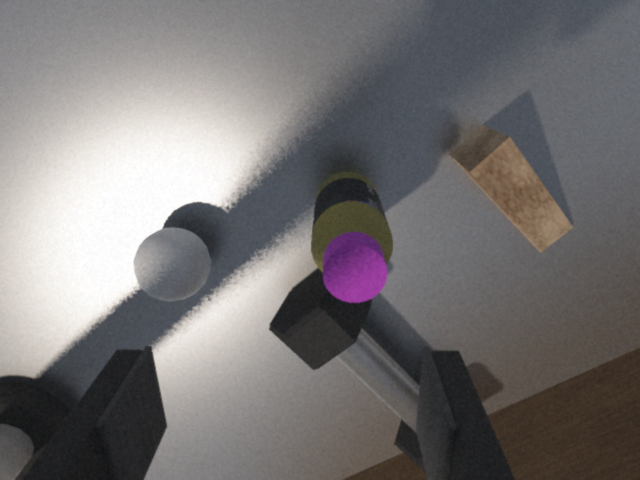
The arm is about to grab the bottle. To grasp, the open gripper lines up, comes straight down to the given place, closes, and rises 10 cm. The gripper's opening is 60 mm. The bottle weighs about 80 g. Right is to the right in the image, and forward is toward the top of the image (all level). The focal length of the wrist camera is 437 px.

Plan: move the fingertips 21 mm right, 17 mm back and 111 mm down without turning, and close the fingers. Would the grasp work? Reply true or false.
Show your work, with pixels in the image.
Open fingertips: [290, 254] and [416, 254]
Their height above the table: 79 mm
Way in: clear.
The fingers overlap it by 21 mm from their tips.
Width at the pads: 31 mm
Once gripped, the pads press on it about 25° from head-on.
Weight: about 80 g
Center of mass: [349, 228], 0 mm horizontally from the middle of where it's gripped
The pads can hold that.
Answer: true
